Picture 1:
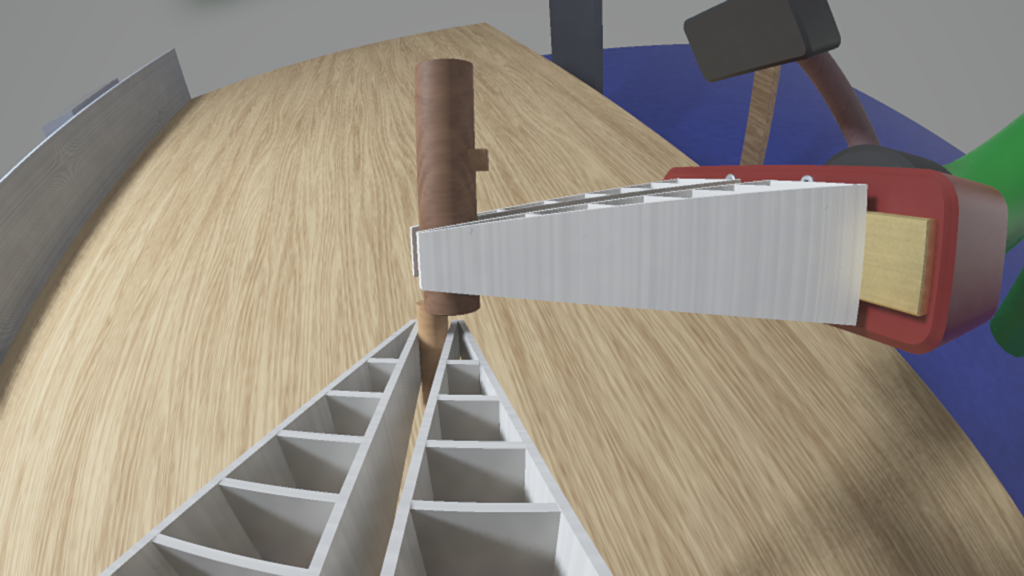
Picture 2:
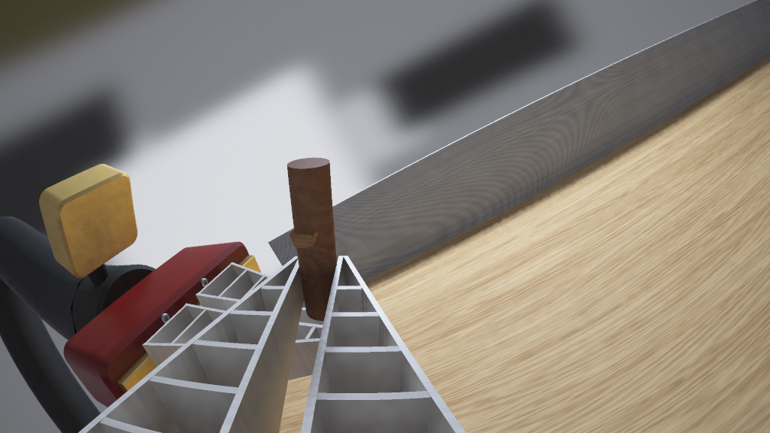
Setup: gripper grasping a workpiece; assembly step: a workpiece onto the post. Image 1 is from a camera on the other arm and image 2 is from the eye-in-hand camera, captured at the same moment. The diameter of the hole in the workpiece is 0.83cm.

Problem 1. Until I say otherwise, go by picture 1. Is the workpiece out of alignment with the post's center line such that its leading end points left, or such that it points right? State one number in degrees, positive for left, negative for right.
-1
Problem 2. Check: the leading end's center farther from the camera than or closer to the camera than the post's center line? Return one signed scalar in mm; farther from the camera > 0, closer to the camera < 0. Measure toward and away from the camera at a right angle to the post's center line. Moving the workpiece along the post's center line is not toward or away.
-11.7
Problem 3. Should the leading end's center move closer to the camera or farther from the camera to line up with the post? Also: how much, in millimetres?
11.7 mm farther
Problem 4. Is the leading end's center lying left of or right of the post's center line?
right
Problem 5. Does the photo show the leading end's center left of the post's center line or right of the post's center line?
right
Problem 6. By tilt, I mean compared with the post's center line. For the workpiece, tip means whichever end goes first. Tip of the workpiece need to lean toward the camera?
No
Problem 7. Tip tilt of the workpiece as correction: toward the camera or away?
As correction, the tip should be tilted 2° away from the camera.
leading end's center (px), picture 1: (452, 308)
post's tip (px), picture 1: (432, 302)
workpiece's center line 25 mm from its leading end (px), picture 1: (447, 201)
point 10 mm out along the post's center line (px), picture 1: (430, 264)
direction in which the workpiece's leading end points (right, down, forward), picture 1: [0.03, 0.98, 0.21]
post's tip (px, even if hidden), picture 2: (356, 307)
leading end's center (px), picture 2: (323, 310)
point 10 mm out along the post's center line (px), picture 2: (354, 285)
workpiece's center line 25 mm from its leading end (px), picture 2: (316, 252)
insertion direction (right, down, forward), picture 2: [0.04, 0.91, 0.41]
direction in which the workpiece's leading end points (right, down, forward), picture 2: [0.01, 0.92, 0.40]
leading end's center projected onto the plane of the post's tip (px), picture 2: (324, 313)
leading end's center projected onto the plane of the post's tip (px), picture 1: (452, 314)
